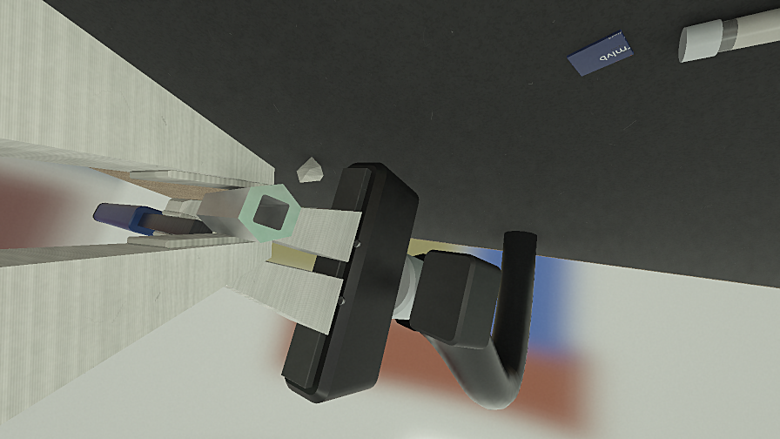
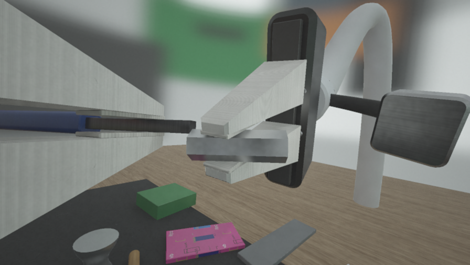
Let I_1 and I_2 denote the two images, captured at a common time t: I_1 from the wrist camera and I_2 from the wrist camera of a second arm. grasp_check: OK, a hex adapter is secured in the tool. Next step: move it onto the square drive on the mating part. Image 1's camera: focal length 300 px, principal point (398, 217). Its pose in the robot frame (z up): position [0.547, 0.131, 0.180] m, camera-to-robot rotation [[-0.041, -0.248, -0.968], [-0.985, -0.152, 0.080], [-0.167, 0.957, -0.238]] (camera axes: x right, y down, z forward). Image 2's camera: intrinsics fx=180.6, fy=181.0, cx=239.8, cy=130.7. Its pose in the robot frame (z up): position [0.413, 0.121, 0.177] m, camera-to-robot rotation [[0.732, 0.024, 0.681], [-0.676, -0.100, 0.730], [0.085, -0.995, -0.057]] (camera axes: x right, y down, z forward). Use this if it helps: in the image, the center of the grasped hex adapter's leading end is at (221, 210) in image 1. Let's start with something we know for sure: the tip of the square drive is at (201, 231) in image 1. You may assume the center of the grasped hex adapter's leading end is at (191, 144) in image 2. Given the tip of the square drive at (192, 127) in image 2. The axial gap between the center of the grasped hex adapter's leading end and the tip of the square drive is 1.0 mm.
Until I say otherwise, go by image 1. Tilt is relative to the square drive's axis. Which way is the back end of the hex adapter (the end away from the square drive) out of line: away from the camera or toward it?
Toward it
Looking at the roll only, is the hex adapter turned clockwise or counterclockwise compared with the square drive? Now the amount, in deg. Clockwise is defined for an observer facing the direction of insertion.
counterclockwise, 1°
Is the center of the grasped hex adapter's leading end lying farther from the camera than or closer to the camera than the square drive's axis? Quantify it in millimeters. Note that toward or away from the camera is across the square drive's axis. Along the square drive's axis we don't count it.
farther, 4.2 mm
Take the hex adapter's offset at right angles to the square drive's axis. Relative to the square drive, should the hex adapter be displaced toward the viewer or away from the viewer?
Toward the viewer
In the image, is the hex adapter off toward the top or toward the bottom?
Top
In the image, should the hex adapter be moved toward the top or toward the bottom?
Bottom
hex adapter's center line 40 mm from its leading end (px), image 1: (266, 212)
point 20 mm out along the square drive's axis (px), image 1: (228, 236)
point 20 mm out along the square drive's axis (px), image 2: (232, 128)
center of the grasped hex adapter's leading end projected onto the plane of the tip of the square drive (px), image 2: (189, 144)
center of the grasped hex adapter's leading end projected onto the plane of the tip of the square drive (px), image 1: (219, 210)
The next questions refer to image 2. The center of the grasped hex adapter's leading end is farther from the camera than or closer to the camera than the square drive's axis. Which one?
closer
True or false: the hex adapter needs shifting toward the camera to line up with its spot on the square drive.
False
